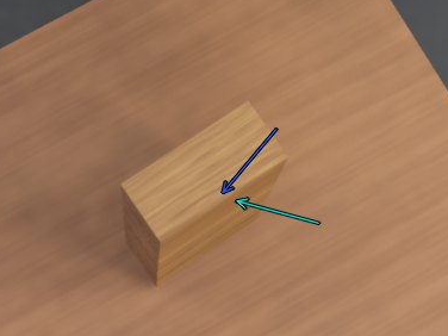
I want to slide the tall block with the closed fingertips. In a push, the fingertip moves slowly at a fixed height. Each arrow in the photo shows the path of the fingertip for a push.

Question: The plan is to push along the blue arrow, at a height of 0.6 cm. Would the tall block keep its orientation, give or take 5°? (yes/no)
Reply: yes
